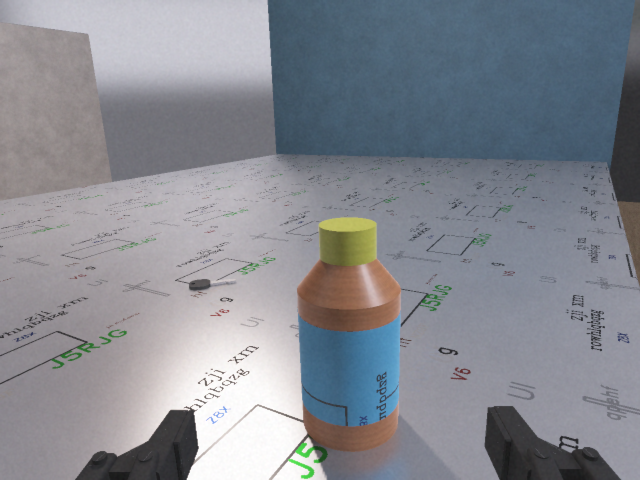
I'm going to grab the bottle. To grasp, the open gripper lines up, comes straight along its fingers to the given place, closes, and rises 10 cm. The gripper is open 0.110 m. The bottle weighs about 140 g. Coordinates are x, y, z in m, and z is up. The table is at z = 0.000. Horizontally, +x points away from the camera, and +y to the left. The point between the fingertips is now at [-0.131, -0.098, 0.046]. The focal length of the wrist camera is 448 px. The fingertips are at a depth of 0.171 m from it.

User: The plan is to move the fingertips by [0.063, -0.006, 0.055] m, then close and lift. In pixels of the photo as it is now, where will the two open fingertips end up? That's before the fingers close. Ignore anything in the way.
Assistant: [231, 245] and [460, 240]

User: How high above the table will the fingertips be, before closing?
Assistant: 0.101 m

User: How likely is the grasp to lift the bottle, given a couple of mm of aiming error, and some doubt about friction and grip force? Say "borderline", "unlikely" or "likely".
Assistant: borderline
